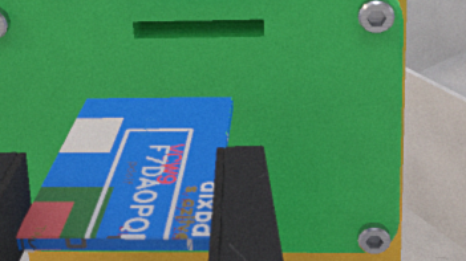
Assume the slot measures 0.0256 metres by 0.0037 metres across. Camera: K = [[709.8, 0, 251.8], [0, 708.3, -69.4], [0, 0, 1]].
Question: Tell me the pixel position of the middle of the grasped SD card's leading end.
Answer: (160, 102)
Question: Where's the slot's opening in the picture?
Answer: (198, 29)
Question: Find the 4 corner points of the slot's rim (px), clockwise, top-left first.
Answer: (132, 21), (263, 19), (264, 36), (134, 38)
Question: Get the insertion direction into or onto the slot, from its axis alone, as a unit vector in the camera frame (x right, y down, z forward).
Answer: [0.06, -0.31, 0.95]
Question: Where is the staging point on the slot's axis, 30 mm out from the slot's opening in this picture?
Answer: (173, 114)
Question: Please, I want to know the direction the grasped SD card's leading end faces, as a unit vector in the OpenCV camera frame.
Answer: [0.05, -0.31, 0.95]
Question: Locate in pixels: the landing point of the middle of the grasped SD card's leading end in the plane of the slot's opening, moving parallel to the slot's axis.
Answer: (181, 38)
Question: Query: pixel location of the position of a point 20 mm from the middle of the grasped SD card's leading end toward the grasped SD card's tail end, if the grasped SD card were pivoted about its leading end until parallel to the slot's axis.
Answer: (133, 181)
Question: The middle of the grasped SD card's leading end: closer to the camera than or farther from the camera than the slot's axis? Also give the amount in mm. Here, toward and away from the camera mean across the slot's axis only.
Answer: 3.0 mm farther
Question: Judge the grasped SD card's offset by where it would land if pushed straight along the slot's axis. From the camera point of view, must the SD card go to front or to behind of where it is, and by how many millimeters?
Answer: To front, 3.0 mm
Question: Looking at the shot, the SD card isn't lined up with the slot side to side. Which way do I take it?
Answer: Right
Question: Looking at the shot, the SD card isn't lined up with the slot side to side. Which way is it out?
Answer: Left
